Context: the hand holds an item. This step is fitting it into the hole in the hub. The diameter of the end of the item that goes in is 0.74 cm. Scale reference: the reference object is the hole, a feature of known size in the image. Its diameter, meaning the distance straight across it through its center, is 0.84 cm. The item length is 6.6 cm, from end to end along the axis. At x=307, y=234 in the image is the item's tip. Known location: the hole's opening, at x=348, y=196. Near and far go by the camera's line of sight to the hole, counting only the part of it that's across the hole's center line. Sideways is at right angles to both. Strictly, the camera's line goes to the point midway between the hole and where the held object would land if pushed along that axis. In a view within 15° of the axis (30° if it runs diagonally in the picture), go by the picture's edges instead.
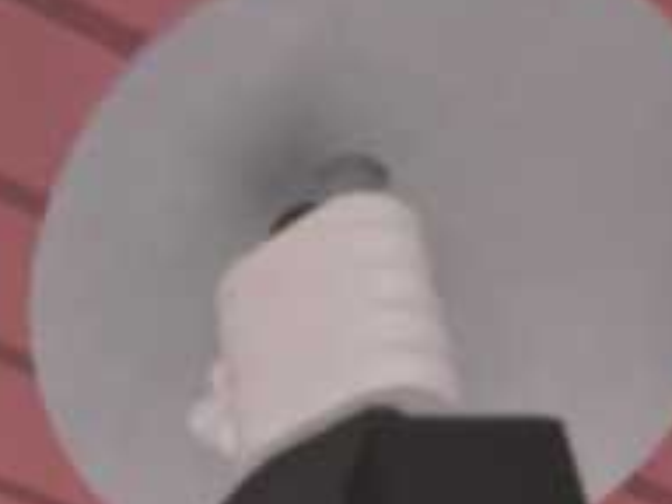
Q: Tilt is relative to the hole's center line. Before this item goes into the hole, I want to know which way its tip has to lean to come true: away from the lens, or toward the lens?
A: Away from the lens
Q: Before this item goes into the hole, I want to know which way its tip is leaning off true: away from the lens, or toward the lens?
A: Toward the lens
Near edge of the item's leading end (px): x=297, y=204
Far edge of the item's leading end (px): x=317, y=262
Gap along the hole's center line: 10 mm
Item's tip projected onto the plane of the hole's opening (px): x=299, y=197
